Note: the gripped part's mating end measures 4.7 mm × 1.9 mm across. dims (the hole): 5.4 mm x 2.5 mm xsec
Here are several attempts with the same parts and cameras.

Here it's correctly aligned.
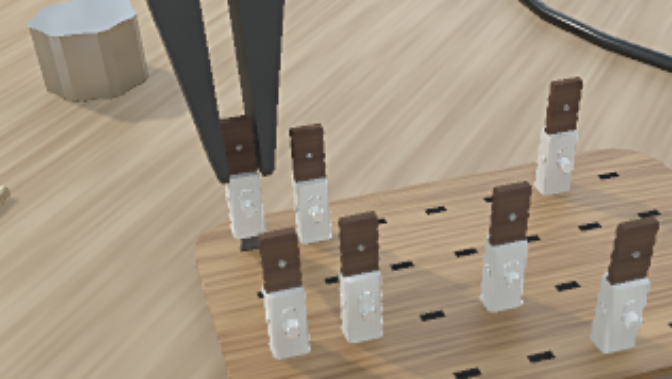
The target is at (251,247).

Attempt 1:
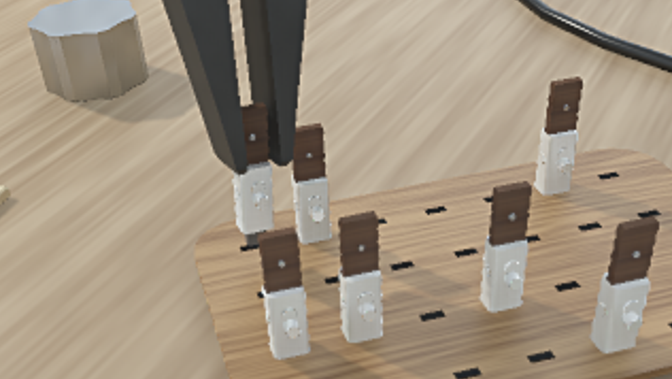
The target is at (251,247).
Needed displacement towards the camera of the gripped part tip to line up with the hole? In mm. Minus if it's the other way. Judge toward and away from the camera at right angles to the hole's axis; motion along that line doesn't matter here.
-6

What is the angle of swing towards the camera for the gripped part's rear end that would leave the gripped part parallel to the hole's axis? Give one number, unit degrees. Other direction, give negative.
1

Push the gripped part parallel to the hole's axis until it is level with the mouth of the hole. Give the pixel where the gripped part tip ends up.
(258,259)

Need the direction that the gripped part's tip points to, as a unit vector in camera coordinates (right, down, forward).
[0.00, 0.74, 0.68]

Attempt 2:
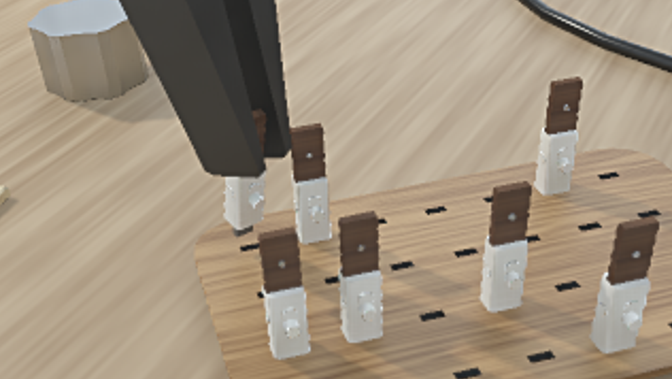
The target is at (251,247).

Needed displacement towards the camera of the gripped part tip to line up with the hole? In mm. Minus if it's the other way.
1

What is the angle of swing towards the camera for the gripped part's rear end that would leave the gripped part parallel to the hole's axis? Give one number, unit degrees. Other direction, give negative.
-12

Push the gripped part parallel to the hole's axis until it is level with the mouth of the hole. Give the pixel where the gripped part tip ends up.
(244,246)

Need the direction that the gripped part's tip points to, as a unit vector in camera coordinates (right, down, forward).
[-0.11, 0.58, 0.80]

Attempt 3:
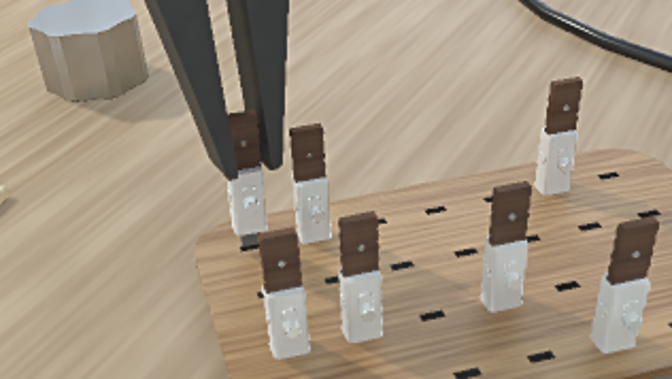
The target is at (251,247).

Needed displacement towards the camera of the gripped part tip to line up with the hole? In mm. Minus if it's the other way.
-1

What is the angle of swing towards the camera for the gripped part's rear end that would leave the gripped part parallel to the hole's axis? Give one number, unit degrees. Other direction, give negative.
-1

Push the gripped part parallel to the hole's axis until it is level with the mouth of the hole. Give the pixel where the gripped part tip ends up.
(252,250)

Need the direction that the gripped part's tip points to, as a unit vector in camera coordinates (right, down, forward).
[0.02, 0.71, 0.70]

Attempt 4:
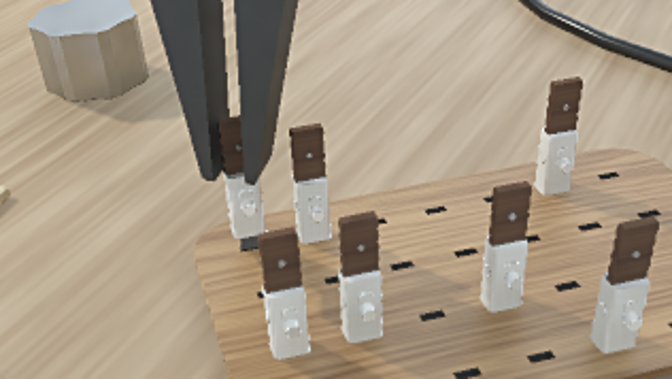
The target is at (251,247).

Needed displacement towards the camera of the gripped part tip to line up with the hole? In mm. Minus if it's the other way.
0

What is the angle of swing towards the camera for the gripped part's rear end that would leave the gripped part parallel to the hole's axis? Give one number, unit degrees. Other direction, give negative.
0

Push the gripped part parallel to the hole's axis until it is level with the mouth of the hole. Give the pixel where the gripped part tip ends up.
(251,246)

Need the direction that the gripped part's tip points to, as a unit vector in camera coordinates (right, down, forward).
[0.06, 0.72, 0.69]

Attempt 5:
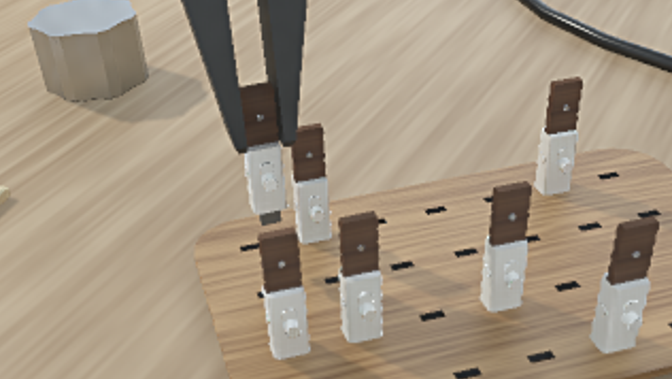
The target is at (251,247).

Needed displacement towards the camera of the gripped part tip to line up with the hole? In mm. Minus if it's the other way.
-6

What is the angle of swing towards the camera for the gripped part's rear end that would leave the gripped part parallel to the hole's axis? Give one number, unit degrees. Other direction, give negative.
-2

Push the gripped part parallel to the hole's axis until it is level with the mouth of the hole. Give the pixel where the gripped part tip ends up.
(274,258)

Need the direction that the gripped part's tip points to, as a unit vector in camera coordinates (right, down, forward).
[0.06, 0.69, 0.72]

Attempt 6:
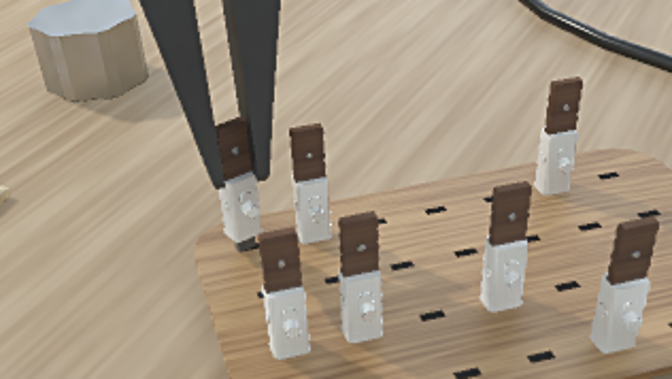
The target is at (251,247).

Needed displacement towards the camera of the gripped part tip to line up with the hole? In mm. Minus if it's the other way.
0

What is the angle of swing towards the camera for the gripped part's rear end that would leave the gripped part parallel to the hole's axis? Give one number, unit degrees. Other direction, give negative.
-3

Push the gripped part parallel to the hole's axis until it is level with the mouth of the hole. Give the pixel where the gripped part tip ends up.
(246,248)

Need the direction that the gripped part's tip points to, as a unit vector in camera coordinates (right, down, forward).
[0.05, 0.69, 0.73]

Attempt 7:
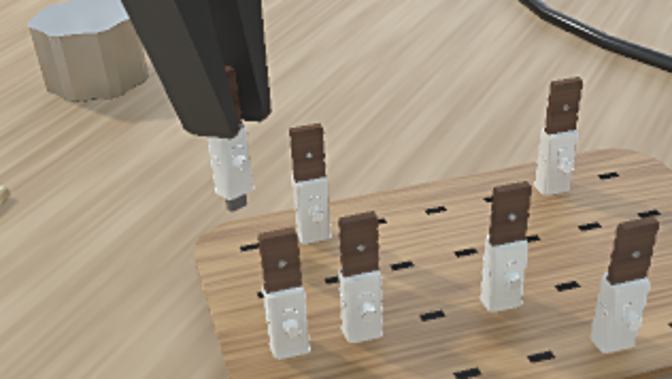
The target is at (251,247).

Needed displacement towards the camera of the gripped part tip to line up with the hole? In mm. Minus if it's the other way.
3

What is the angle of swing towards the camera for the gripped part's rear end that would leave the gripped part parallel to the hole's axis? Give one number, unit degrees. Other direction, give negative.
0

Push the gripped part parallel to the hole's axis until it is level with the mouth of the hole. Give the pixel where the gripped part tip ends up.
(242,241)

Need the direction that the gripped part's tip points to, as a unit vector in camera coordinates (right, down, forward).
[0.06, 0.72, 0.69]
